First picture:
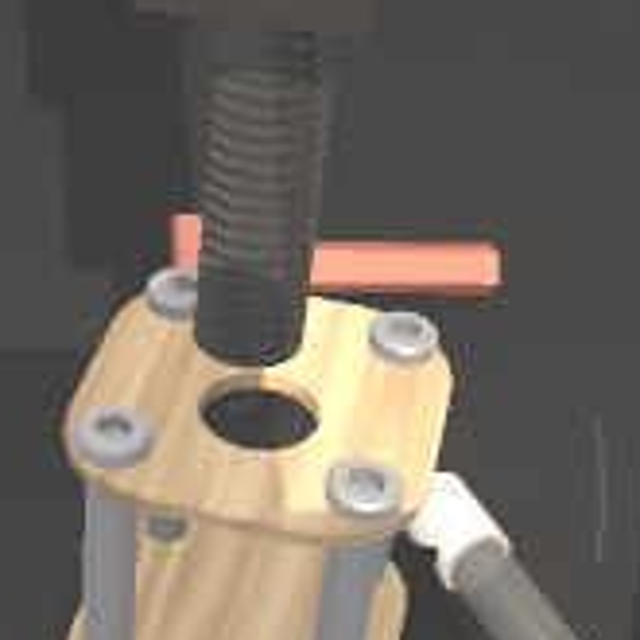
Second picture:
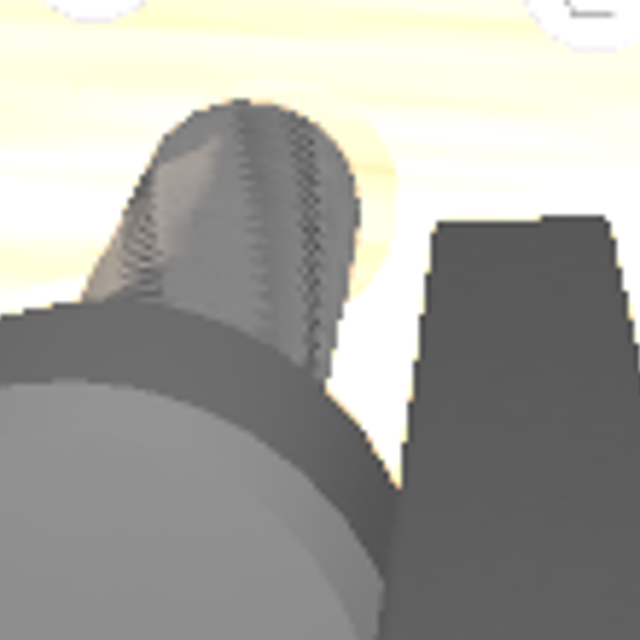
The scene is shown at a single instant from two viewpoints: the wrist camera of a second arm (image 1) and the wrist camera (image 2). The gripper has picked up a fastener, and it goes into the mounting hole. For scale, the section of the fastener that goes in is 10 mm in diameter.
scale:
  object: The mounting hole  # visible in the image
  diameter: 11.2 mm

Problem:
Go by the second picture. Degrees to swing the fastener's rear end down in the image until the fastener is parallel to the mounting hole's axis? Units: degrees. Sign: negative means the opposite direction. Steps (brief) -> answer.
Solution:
Leading end at (249, 209)
30 mm back along its center line: (162, 454)
If it were straight, that would be at (84, 460)
The difference has a component of 6.6 px up in the image
At about 29.49 px/mm, that's 6.6 / 29.49 = 0.2 mm
Its rear end leans asin(0.2 / 30) = 0° that way
Answer: 0

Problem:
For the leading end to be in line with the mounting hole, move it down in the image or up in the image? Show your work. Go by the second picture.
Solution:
Leading end at (249, 209), mounting hole at (278, 200)
Gap along the axis ≈ 7.5 mm
Pushed straight in, it lands at (280, 163)
Its miss has a component of 37.2 px up in the image
Scale that way ≈ 21.73 px/mm
Offset = 37.2 / 21.73 = 1.7 mm
Answer: Down

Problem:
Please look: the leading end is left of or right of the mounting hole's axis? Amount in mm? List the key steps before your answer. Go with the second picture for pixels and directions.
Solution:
Leading end at (249, 209), mounting hole at (278, 200)
Gap along the axis ≈ 7.5 mm
Pushed straight in, it lands at (280, 163)
Its miss has a component of 1.6 px right
Scale that way ≈ 21.59 px/mm
Offset = 1.6 / 21.59 = 0.1 mm
Answer: 0.1 mm right

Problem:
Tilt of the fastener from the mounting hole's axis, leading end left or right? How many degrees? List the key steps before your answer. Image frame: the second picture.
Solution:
Leading end at (249, 209)
30 mm back along its center line: (162, 454)
If it were straight, that would be at (84, 460)
The difference has a component of 77.7 px right
At about 29.24 px/mm, that's 77.7 / 29.24 = 2.7 mm
Its rear end leans asin(2.7 / 30) = 5° that way, so its leading end points left
Answer: 5 degrees left

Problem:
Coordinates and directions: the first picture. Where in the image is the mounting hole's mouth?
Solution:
(259, 410)

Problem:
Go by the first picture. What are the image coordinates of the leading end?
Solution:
(247, 340)

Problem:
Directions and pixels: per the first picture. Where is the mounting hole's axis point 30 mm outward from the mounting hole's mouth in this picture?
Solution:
(289, 119)

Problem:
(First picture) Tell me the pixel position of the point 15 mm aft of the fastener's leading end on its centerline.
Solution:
(262, 187)

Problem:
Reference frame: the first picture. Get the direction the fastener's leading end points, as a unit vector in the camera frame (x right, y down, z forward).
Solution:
[-0.07, 0.80, 0.59]

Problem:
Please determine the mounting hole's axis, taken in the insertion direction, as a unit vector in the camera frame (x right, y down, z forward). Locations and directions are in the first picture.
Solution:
[-0.06, 0.75, 0.66]

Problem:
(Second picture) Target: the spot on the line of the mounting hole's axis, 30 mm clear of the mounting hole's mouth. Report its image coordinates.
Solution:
(131, 431)

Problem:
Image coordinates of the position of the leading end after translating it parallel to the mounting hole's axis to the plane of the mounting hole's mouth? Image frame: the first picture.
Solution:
(241, 406)
